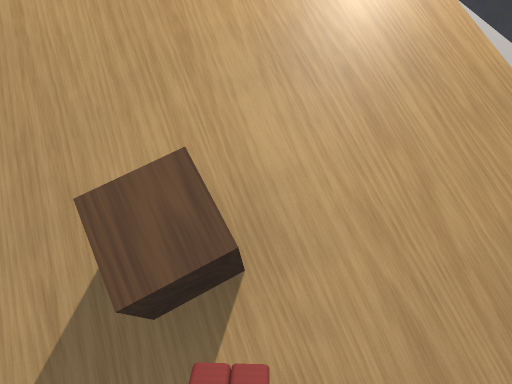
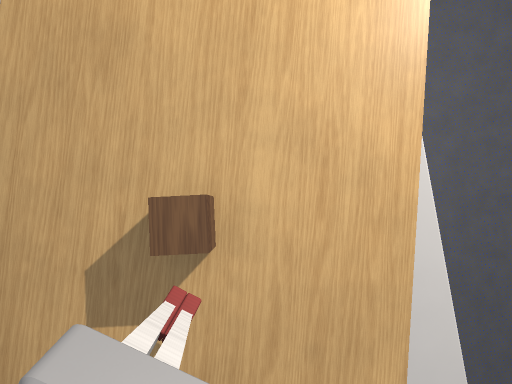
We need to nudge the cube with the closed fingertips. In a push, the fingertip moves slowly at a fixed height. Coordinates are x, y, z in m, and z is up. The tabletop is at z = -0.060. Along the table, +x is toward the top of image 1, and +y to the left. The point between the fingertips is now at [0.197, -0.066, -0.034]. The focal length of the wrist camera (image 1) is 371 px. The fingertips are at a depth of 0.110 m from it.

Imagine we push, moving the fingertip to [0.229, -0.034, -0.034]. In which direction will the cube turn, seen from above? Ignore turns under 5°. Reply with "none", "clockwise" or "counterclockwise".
clockwise
